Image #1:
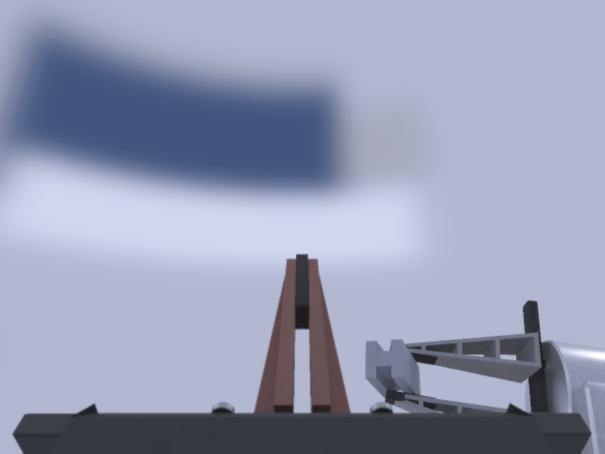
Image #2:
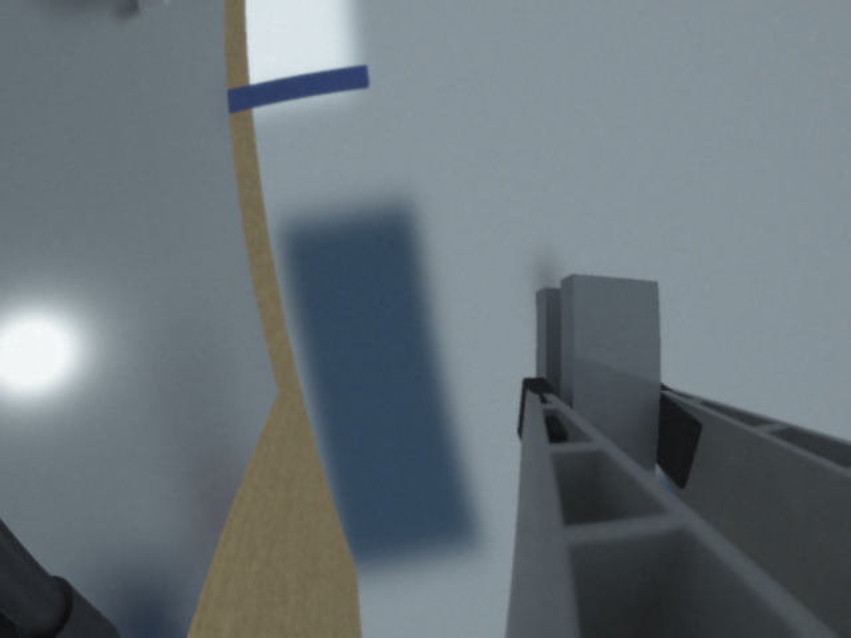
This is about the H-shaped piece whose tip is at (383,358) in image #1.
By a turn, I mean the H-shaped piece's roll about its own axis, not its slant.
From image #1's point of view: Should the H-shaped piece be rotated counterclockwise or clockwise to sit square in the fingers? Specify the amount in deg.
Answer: clockwise, 6.0°
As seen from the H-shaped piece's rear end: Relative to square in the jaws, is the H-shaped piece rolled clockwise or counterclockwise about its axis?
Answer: clockwise
